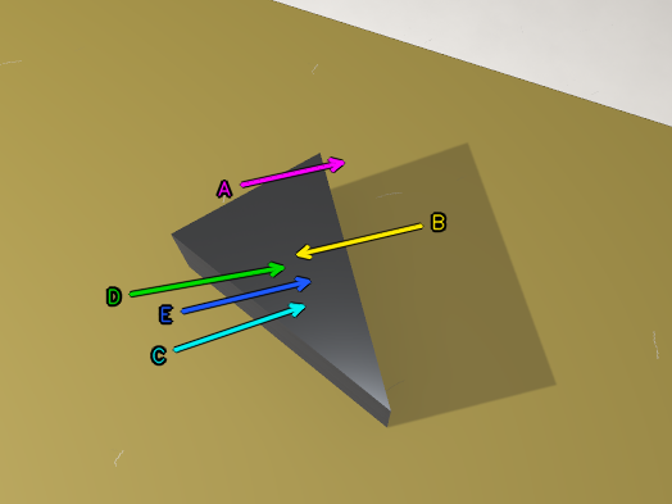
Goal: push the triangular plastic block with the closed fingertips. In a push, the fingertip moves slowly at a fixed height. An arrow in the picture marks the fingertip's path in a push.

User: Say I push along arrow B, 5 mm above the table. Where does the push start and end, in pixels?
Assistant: From (420, 225) to (298, 254)

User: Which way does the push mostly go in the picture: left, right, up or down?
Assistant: left

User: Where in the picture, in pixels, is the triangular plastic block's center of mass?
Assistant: (294, 275)

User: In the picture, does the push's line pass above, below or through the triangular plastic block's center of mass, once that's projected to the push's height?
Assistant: Above it

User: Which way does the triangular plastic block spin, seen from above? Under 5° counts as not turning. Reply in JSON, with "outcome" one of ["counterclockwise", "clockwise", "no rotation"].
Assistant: {"outcome": "counterclockwise"}
